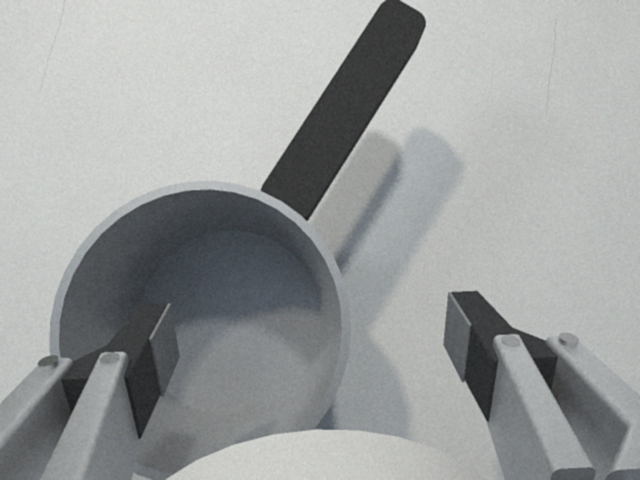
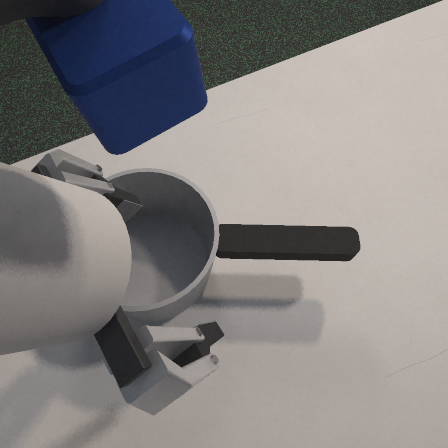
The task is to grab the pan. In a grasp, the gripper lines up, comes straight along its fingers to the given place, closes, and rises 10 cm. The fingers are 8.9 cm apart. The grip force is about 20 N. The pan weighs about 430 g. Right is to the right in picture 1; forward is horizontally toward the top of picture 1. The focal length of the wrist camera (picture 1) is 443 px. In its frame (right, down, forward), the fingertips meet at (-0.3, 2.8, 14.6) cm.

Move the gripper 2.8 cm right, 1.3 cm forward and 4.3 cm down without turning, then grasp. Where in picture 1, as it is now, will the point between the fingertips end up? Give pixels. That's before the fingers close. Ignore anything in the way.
(375, 288)

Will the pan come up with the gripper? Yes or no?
Yes

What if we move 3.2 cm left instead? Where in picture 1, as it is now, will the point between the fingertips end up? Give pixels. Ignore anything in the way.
(214, 324)

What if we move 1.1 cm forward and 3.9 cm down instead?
(311, 292)
